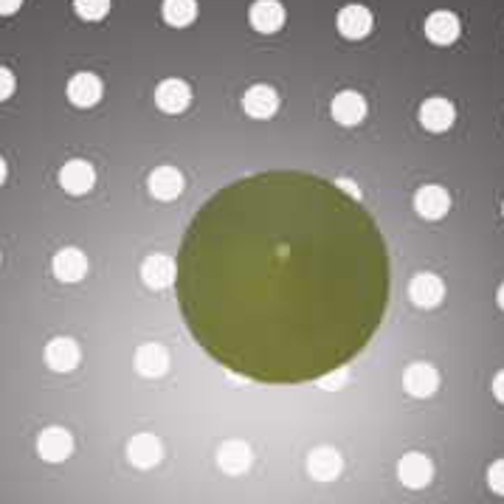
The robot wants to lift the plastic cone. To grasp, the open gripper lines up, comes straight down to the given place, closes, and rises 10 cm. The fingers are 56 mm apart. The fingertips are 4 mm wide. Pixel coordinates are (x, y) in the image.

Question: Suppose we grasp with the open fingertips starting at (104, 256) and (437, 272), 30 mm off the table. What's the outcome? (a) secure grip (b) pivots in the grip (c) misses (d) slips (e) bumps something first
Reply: a
